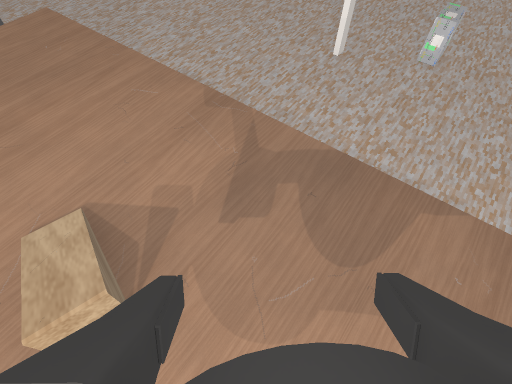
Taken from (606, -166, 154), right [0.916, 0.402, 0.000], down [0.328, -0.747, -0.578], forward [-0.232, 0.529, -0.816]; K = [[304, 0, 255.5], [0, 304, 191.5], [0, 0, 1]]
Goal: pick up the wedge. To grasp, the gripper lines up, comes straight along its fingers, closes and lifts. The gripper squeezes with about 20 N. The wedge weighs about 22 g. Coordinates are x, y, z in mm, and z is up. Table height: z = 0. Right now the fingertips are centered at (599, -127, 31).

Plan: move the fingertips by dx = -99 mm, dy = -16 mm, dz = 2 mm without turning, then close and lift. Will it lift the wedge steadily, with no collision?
No
